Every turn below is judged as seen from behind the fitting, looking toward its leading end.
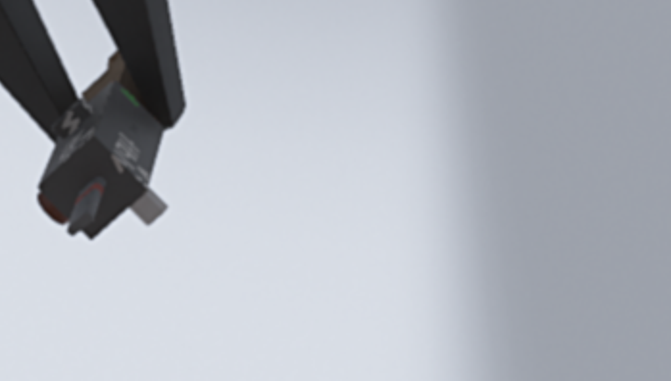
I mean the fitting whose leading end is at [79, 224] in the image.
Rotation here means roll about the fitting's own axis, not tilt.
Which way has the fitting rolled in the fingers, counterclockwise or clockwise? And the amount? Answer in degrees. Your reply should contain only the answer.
19° clockwise

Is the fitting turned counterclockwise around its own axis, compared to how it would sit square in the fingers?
no
